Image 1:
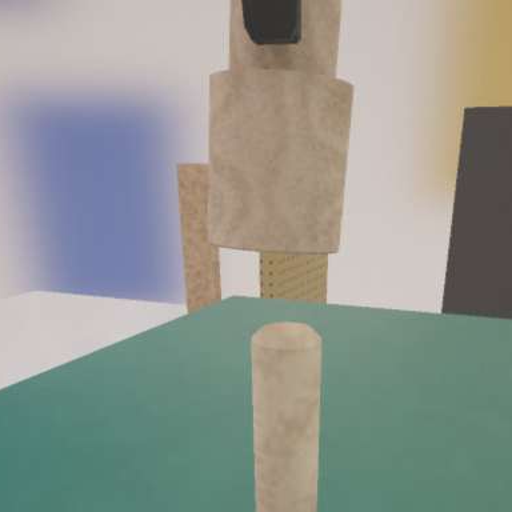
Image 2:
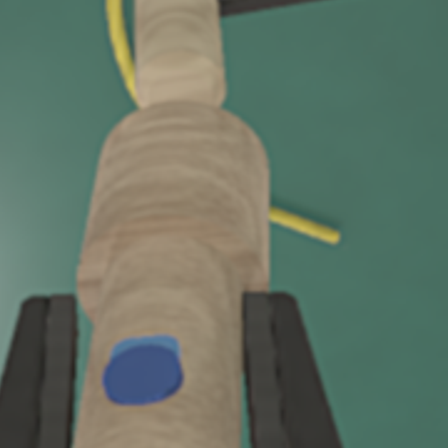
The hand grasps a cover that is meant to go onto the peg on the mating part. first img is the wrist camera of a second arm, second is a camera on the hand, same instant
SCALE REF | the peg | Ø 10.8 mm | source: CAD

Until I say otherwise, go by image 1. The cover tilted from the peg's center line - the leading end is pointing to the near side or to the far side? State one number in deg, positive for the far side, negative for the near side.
-4.1

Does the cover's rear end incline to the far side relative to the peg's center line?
Yes

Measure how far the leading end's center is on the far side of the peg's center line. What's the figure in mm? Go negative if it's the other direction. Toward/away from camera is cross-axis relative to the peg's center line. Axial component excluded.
+0.3
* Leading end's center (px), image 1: [273, 247]
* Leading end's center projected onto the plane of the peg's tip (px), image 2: [181, 109]
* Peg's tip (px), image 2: [180, 97]

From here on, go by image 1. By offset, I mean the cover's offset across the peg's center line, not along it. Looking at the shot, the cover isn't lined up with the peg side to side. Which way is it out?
Left

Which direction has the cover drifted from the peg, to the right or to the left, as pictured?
It has drifted to the left.
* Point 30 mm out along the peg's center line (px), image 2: [188, 271]
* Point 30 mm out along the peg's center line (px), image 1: [286, 98]
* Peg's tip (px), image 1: [286, 328]
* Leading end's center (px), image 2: [183, 170]
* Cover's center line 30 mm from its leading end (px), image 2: [165, 362]
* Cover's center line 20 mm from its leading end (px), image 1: [281, 84]
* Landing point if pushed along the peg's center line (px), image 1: [274, 328]
